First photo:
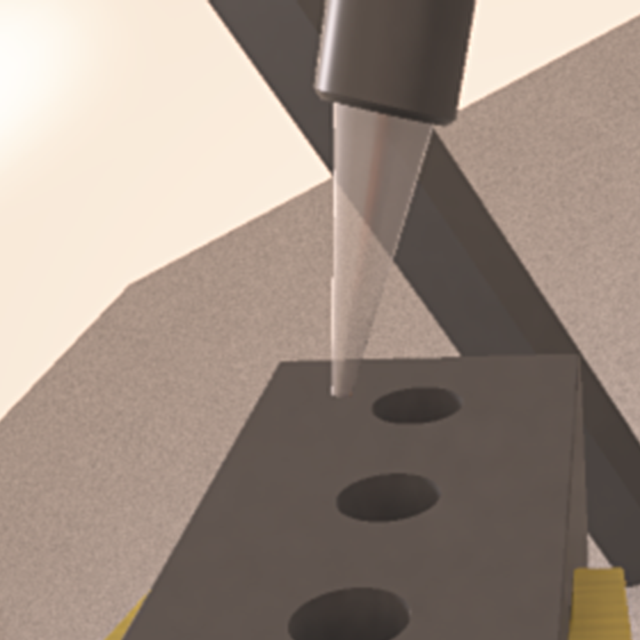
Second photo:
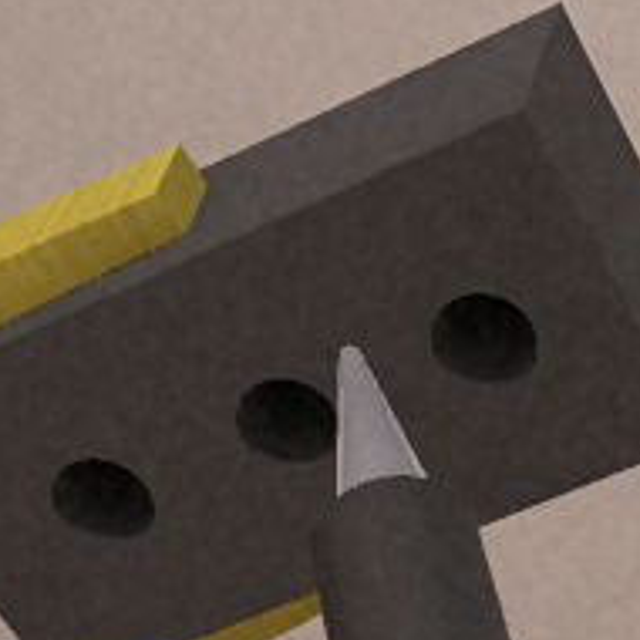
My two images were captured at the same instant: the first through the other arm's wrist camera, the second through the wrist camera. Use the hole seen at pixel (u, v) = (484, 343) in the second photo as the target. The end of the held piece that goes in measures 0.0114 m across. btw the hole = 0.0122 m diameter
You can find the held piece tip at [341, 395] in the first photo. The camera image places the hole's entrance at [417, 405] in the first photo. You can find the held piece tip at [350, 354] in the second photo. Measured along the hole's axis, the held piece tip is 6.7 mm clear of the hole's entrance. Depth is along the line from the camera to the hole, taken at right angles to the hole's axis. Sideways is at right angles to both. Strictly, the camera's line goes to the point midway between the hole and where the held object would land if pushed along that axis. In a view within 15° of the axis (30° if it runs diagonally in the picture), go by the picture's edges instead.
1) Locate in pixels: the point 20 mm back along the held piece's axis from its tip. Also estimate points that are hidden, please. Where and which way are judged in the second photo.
[374, 458]
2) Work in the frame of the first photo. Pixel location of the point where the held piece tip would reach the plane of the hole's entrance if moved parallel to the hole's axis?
[348, 445]
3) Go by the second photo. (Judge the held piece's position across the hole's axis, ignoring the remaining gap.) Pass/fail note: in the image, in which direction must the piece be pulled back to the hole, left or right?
Right
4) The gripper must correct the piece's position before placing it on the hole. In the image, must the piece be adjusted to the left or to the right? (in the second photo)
To the right
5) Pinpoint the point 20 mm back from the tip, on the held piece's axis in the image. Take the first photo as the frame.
[366, 232]
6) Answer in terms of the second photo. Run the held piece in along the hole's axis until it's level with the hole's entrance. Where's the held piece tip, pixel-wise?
[361, 328]
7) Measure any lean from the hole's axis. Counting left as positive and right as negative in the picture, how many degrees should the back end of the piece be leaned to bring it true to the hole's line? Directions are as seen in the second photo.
19°
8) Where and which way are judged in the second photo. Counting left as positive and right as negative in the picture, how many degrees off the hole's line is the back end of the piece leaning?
-19°
